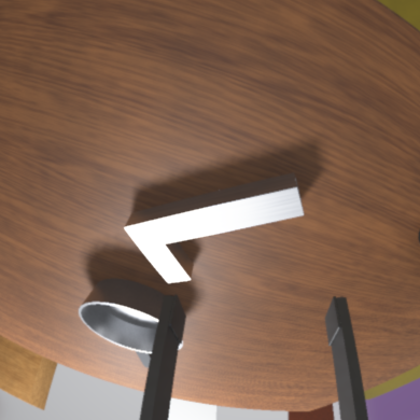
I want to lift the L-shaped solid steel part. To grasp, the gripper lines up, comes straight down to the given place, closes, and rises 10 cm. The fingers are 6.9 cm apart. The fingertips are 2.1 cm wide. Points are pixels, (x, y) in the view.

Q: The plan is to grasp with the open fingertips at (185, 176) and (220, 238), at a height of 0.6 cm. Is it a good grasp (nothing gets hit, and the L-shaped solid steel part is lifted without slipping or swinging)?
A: Yes
